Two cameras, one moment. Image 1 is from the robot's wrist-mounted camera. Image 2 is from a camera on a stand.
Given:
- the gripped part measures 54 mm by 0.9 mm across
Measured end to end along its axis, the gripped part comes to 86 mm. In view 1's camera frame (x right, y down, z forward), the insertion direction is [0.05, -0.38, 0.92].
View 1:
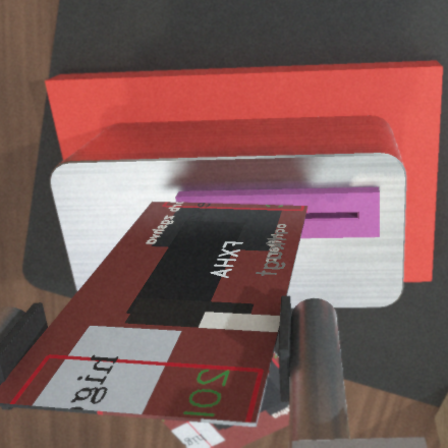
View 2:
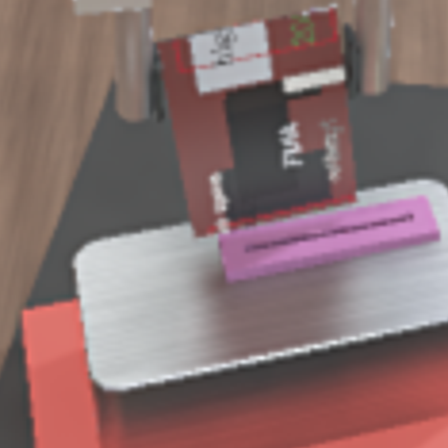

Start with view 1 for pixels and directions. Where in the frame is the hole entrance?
(277, 217)
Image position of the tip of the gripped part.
(228, 204)
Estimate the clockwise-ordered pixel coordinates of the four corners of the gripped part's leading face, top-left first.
(155, 201), (303, 205), (303, 207), (156, 203)
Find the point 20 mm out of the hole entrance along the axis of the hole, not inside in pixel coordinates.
(271, 246)
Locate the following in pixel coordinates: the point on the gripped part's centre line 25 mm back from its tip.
(207, 243)
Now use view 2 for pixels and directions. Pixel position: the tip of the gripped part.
(276, 220)
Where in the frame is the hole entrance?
(329, 232)
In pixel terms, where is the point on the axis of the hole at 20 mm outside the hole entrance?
(327, 187)
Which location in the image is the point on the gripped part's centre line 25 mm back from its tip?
(268, 166)
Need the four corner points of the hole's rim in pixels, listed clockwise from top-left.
(245, 246), (409, 214), (411, 218), (246, 250)
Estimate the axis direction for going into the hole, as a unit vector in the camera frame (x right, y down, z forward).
[-0.03, 0.83, 0.56]
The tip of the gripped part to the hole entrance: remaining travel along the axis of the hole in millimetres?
3.2 mm
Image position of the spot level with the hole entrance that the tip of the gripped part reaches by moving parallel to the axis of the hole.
(276, 226)
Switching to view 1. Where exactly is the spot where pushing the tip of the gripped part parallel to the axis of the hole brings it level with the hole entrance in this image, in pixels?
(230, 200)
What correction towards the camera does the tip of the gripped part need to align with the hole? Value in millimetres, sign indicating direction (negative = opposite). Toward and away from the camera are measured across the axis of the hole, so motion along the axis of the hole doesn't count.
-0.8
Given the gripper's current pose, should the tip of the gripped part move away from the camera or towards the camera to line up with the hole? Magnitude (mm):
0.8 mm away
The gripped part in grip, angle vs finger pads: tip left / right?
right
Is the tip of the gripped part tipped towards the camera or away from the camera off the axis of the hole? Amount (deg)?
3° towards
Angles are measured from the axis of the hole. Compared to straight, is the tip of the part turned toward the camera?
Yes
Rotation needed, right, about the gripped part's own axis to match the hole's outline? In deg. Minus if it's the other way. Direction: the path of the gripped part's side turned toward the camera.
-1
